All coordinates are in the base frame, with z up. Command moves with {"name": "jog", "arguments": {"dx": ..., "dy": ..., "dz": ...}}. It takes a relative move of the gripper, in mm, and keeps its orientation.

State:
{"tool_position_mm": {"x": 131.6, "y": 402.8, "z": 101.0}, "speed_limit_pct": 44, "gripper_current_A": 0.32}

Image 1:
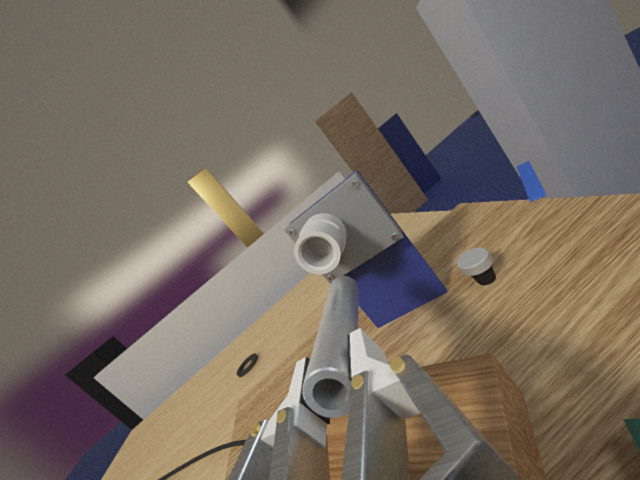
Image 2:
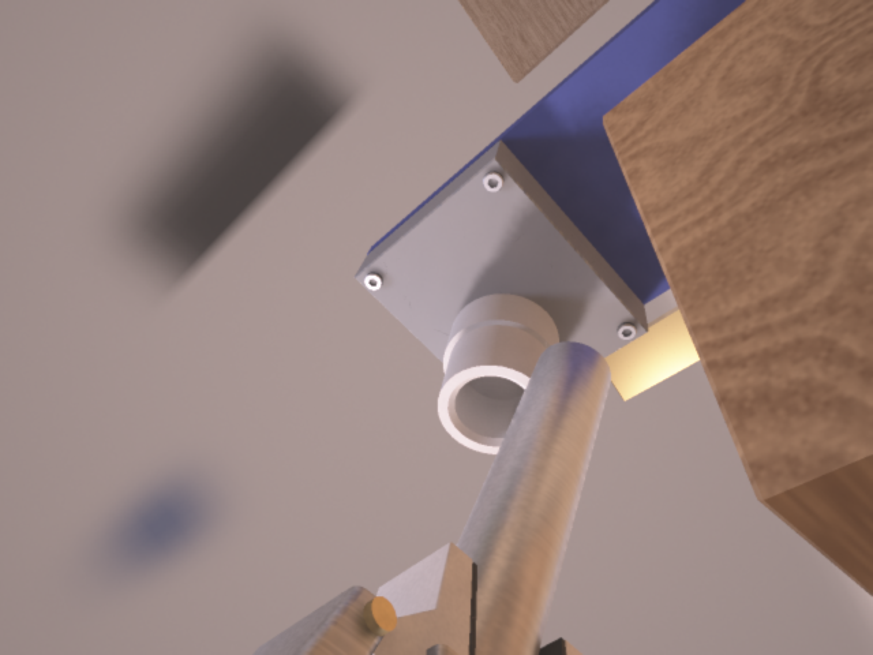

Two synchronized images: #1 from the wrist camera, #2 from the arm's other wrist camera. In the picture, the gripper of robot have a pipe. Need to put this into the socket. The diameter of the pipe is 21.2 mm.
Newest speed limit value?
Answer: 44%
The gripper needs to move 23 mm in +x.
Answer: {"name": "jog", "arguments": {"dx": 23.0, "dy": 0.0, "dz": 0.0}}
